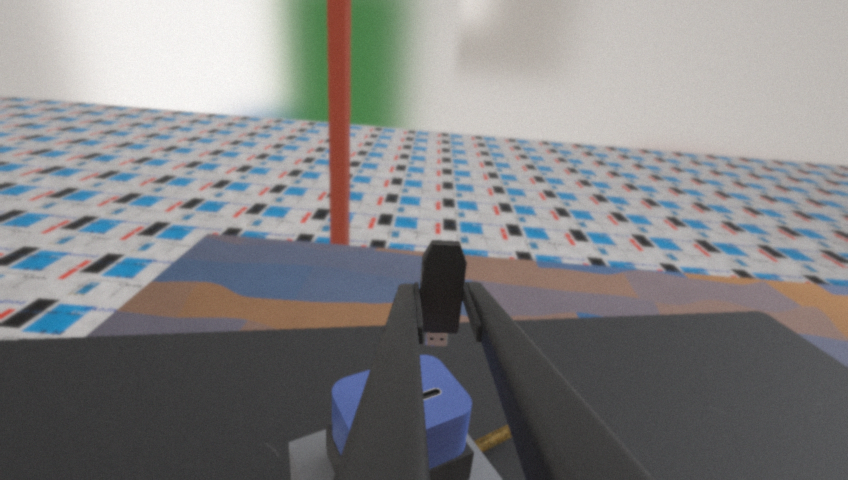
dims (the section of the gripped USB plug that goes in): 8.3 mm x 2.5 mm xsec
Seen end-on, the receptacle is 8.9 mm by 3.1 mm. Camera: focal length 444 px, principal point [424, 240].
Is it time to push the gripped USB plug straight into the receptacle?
Not yet. Turn the gripped USB plug 26 deg counterclockwise, as seen from its upper end. Then slide it straight in.

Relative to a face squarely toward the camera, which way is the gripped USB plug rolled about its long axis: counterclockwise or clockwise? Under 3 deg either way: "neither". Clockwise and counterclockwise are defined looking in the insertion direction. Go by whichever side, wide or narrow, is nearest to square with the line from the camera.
Counterclockwise
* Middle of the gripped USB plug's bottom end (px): [435, 344]
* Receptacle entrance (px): [430, 393]
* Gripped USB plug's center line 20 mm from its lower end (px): [440, 297]
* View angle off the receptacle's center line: 46 deg
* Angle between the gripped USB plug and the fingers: 81 deg
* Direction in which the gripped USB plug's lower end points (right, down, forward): [-0.07, 0.91, 0.42]
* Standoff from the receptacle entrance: 24 mm
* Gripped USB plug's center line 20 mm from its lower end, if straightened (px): [440, 297]
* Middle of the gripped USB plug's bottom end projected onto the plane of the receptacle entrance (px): [430, 393]
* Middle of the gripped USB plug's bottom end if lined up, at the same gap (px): [435, 344]
